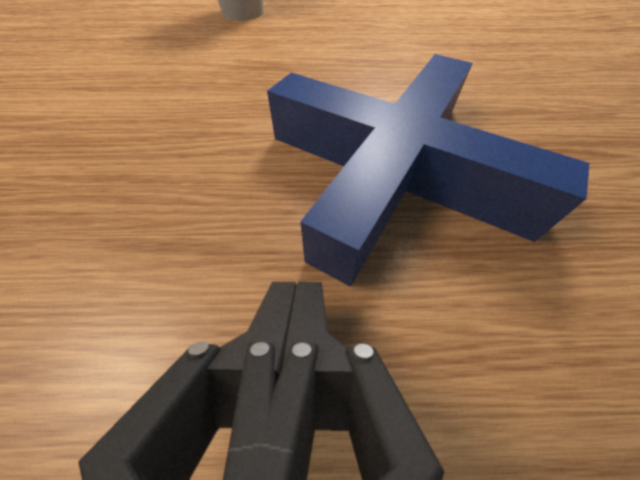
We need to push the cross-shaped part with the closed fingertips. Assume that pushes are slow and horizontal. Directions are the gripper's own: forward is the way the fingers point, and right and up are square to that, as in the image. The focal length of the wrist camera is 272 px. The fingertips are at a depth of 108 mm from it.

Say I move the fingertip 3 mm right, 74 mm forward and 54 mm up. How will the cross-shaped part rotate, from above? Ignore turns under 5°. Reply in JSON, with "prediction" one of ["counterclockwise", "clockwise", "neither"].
{"prediction": "clockwise"}

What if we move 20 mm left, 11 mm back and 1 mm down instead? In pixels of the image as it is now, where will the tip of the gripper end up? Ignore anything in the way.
(239, 324)

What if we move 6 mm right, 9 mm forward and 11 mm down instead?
(314, 313)
